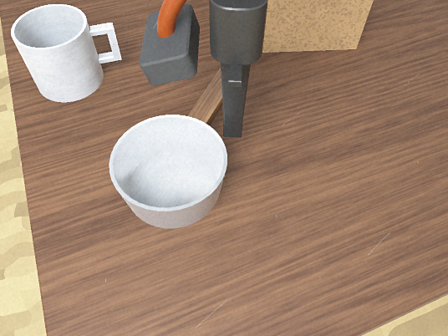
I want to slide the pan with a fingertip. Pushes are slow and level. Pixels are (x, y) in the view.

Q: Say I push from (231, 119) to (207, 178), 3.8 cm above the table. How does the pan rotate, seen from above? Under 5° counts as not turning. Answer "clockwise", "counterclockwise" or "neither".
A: clockwise
